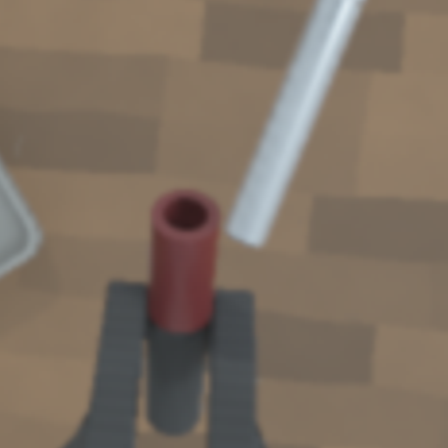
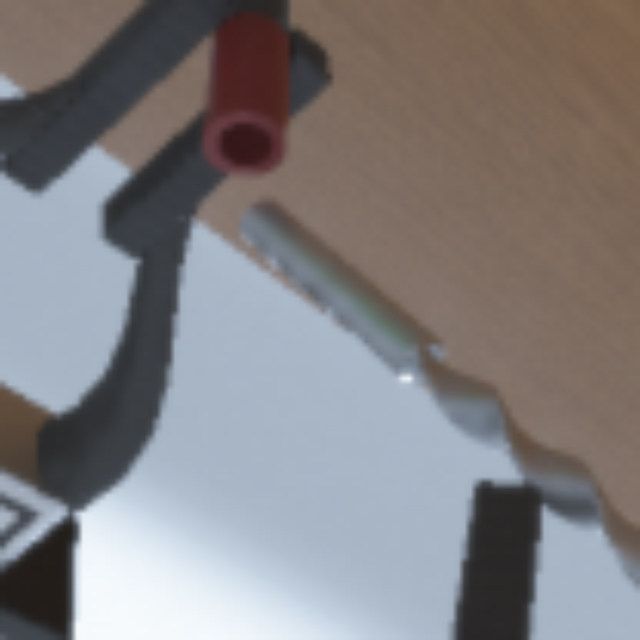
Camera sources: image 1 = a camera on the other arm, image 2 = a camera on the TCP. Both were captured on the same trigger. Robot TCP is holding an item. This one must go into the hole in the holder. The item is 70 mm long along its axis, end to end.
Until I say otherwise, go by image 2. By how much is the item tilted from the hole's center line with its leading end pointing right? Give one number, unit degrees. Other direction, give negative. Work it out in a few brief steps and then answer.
Leading end at (258, 219)
50 mm back along its center line: (548, 469)
If it were straight, that would be at (244, 601)
The difference has a component of 298.9 px right
At about 11.36 px/mm, that's 298.9 / 11.36 = 26.3 mm
Its back end leans asin(26.3 / 50) = 32° that way, so its leading end points left
Answer: -32
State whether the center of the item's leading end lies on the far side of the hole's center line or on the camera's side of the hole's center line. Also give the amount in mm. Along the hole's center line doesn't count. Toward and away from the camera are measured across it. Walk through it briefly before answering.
Image 2: leading end at (258, 219), hole at (245, 144)
Image 1: leading end at (242, 238), hole at (186, 214)
Let g be the gap along the axis, d the offset away from image 2's camera, and s the offset to the right in image 2
s ≈ 1.8 mm
In image 2 it looks 8.0 mm out along the axis: 0.63 g + 0.78 d - 0.01 s = 8.0
In image 1 it looks -2.4 mm out along the axis: 0.69 g - 0.55 d + 0.48 s = -2.4
Solving: g = 2.1 mm, d = 8.6 mm
Answer: Far side, 8.6 mm
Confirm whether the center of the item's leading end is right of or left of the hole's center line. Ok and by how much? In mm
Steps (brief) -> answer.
Leading end at (258, 219), hole at (245, 144)
Gap along the axis ≈ 2.1 mm
Pushed straight in, it lands at (259, 206)
Its miss has a component of 16.8 px right
Scale that way ≈ 9.36 px/mm
Offset = 16.8 / 9.36 = 1.8 mm
Answer: Right, 1.8 mm
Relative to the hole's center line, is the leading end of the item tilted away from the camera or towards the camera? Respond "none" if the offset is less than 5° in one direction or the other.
Away
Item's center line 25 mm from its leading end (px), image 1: (321, 44)
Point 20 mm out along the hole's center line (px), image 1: (194, 92)
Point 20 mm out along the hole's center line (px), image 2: (238, 273)
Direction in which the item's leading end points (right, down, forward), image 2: [-0.63, -0.44, 0.64]
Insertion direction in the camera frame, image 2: [-0.10, -0.65, 0.75]
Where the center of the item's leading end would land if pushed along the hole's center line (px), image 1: (241, 250)
